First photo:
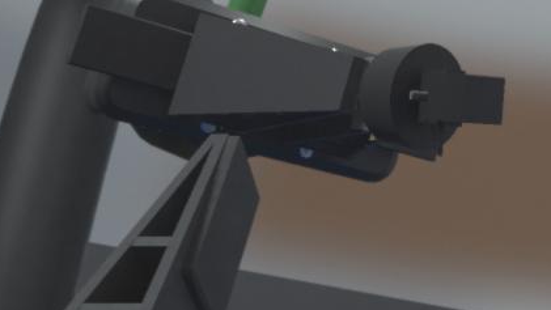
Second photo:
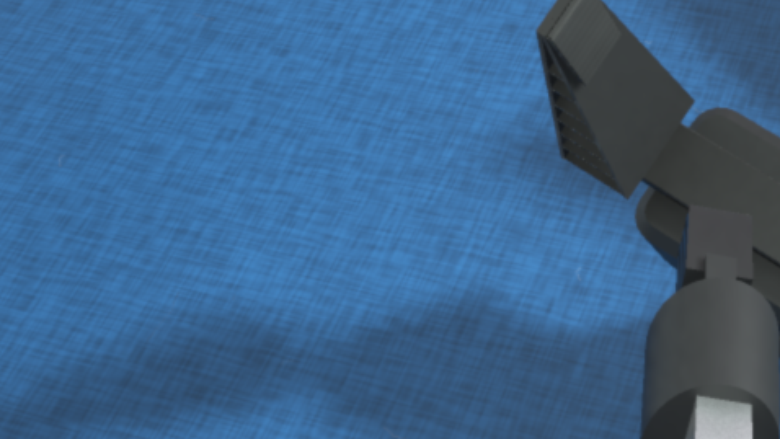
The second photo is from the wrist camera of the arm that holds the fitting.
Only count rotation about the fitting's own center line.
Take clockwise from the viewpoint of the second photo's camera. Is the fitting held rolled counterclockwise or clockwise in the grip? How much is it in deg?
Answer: 11° clockwise

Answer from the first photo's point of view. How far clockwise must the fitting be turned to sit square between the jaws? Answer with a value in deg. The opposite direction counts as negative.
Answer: 11

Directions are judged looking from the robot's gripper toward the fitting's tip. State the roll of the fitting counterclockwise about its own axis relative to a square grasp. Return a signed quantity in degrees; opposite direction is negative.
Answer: -11
